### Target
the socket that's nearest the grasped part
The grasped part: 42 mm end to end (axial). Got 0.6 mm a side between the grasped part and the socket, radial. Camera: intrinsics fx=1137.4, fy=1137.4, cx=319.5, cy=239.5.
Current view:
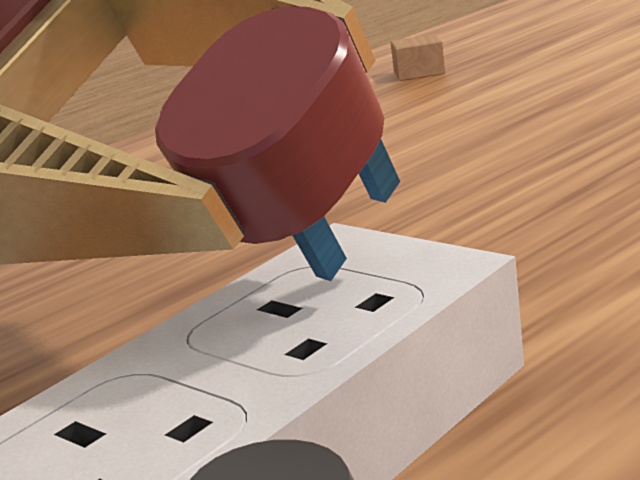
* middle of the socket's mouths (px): [306, 315]
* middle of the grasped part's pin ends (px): [325, 220]
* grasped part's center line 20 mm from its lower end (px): [290, 156]
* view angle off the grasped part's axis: 47°
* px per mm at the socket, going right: 4.8
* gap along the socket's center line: 13.7 mm
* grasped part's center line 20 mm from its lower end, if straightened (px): [311, 132]
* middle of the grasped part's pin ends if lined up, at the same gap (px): [296, 255]
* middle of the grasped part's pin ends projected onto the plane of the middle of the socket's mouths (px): [333, 277]
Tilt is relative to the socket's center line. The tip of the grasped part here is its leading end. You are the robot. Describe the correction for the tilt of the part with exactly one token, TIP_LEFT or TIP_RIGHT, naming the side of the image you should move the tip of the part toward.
TIP_LEFT
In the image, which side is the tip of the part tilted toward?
Right
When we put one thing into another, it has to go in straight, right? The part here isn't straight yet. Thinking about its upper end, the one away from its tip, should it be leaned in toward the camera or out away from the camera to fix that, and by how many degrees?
Out away from the camera, 23 degrees.
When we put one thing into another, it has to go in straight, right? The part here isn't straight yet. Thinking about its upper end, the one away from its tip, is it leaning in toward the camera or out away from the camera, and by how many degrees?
In toward the camera, 23 degrees.
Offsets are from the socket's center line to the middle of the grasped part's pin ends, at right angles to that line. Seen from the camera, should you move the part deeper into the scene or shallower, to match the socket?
Shallower
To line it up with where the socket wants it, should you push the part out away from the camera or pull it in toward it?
Pull in
